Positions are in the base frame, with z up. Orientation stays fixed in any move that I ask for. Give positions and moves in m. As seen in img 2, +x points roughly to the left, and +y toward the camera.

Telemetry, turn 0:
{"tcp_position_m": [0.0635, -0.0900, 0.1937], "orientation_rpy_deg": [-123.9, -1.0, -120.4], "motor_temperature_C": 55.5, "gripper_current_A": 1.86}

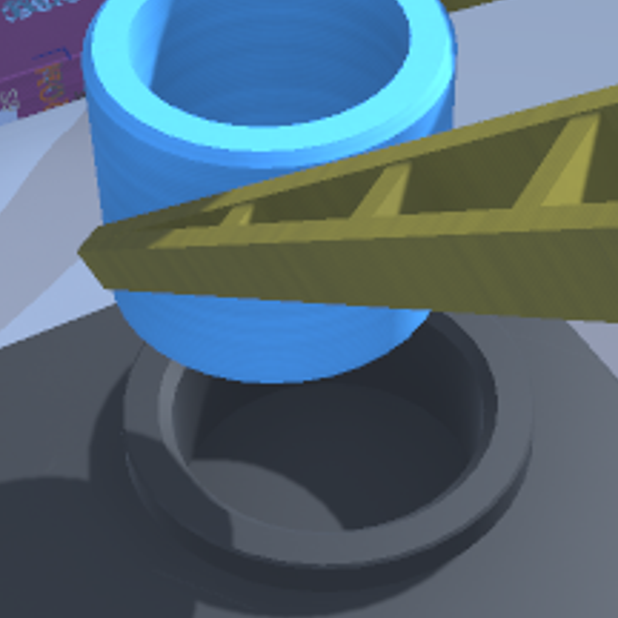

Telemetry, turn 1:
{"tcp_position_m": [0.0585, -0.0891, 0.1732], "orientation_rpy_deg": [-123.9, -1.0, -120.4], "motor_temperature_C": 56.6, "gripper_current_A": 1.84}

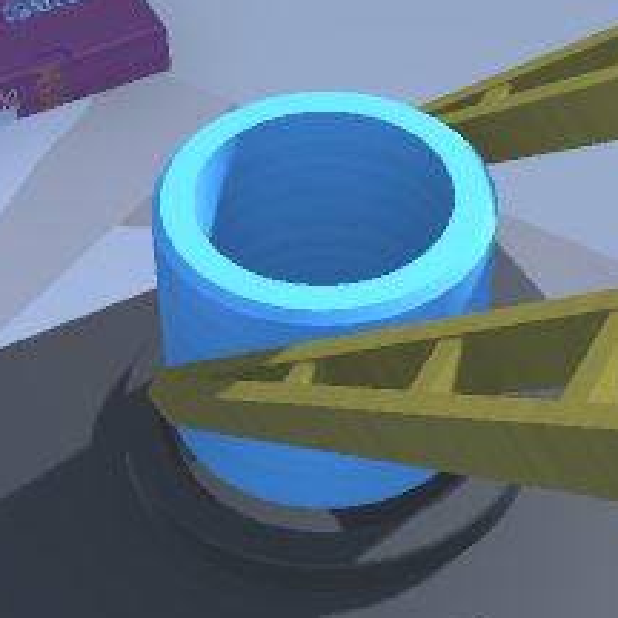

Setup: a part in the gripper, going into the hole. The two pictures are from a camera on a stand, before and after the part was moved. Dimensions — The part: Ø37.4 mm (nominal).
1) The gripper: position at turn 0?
[0.0635, -0.0900, 0.1937]

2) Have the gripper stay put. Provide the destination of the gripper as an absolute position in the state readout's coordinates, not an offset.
[0.0585, -0.0891, 0.1732]

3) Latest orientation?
[-123.9, -1.0, -120.4]

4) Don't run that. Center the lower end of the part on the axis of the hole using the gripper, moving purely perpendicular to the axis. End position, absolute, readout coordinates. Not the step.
[0.0583, -0.0915, 0.1732]
